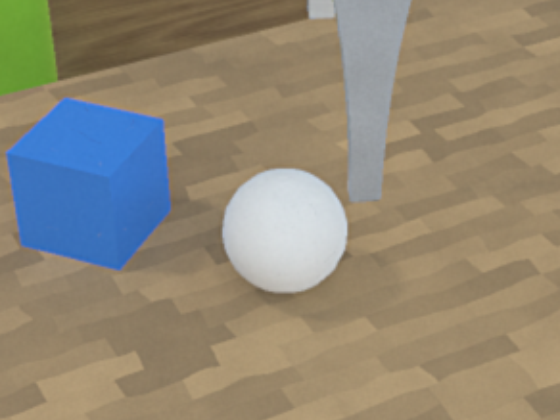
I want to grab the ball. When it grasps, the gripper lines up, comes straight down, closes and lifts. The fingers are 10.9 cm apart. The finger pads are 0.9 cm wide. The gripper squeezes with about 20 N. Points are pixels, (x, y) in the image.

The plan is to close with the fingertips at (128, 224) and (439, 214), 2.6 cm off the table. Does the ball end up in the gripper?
Yes
